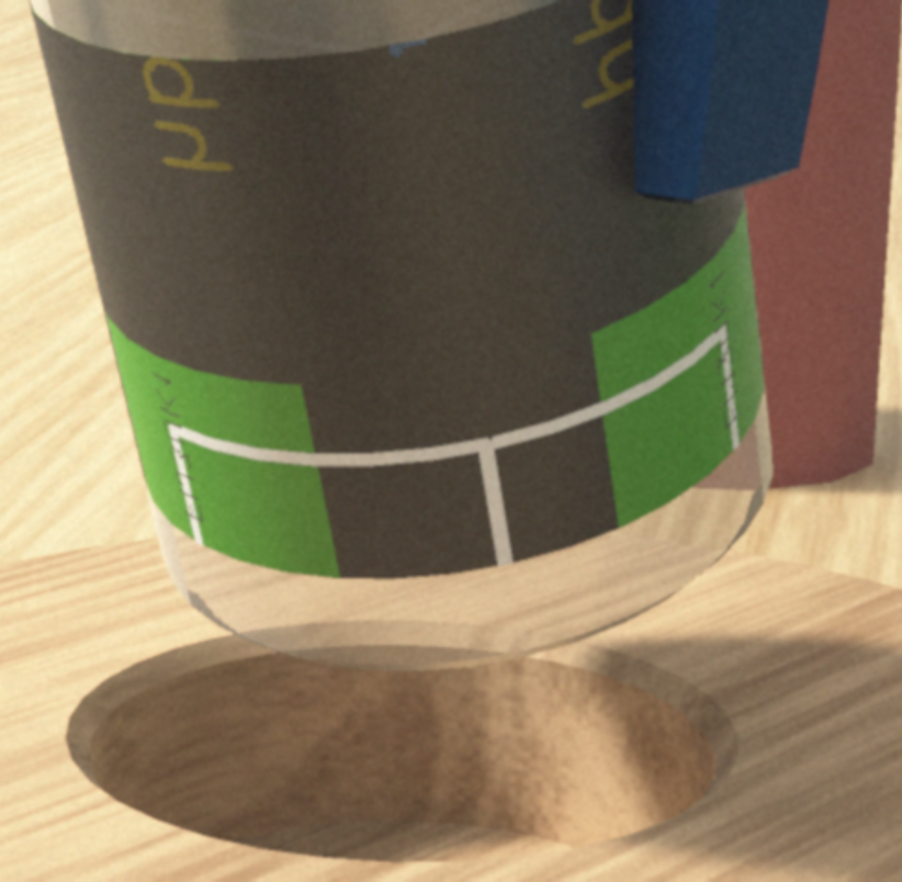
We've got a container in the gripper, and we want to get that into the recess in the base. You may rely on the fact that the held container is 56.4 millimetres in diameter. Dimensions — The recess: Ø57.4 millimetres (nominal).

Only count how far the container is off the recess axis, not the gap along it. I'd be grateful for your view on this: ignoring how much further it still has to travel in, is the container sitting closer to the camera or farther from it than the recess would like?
farther
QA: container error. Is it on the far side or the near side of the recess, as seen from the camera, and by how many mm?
Far side, 5.5 mm
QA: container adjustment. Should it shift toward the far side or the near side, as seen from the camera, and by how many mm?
Near side, 5.5 mm
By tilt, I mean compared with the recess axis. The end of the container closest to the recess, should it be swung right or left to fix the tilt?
It should be swung left.
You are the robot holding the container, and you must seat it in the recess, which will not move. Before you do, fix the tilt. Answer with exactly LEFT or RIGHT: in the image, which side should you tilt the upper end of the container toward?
RIGHT
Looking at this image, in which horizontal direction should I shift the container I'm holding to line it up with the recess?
To the left.
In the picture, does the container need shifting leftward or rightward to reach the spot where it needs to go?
It needs shifting leftward.
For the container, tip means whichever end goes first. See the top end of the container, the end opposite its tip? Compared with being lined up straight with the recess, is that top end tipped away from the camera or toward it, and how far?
Toward the camera, 15 degrees.
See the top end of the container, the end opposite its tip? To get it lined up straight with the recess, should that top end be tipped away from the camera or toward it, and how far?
Away from the camera, 15 degrees.
